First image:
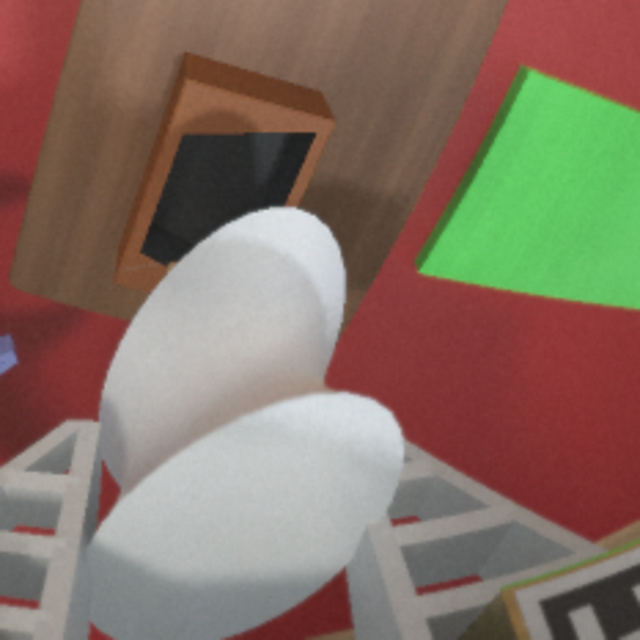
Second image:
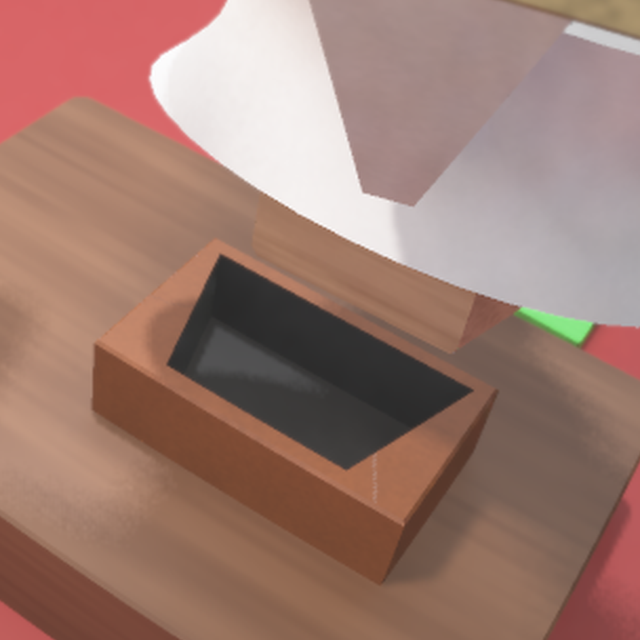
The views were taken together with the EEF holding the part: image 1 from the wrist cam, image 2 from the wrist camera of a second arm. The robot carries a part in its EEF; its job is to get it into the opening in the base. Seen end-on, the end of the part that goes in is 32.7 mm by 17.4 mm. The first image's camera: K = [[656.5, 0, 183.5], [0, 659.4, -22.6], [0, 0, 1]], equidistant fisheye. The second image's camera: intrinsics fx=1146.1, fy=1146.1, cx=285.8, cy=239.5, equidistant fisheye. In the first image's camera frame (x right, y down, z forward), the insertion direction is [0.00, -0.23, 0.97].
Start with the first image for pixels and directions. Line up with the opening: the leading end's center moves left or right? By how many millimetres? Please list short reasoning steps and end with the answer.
Leading end at (209, 331), opening at (218, 211)
Gap along the axis ≈ 20.3 mm
Pushed straight in, it lands at (204, 244)
Its miss has a component of 16.1 px left
Scale that way ≈ 6.33 px/mm
Offset = 16.1 / 6.33 = 2.5 mm
So: 2.5 mm right
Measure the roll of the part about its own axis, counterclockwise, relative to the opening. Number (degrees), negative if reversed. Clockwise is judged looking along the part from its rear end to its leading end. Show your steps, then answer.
Across its leading end, its midline runs from (149, 318) to (266, 341)
Matched to the opening, that would run from (150, 317) to (265, 342)
So it's rolled about 1° counterclockwise
So: 1
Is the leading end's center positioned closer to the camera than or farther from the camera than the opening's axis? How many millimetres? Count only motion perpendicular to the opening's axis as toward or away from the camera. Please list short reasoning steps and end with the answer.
The first image: leading end at (209, 331), opening at (218, 211)
The second image: leading end at (390, 258), opening at (300, 366)
Let g be the gap along the axis, d the offset away from the first image's camera, and s the offset to the right in the first image
s ≈ -2.5 mm
In the first image it looks 16.5 mm out along the axis: 0.55 g + 0.83 d + 0.02 s = 16.5
In the second image it looks 12.2 mm out along the axis: 0.69 g - 0.01 d + 0.72 s = 12.2
Solving: g = 20.4 mm, d = 6.4 mm
So: 6.4 mm farther
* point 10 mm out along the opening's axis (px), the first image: (222, 249)
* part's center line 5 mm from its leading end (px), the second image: (401, 219)
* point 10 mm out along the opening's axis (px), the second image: (315, 301)
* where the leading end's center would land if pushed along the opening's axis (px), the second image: (352, 395)
